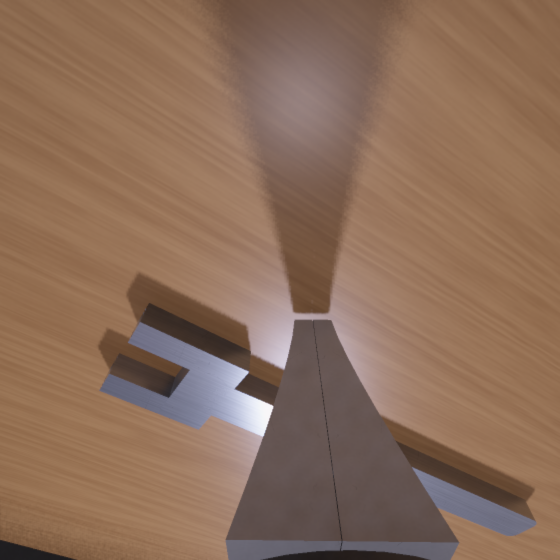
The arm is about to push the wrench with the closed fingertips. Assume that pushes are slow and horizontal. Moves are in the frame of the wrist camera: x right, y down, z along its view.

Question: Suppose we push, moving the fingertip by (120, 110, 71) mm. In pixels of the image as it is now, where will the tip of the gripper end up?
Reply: (517, 506)

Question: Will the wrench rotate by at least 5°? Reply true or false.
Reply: false

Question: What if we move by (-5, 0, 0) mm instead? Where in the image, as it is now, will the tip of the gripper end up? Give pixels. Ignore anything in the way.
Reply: (299, 325)
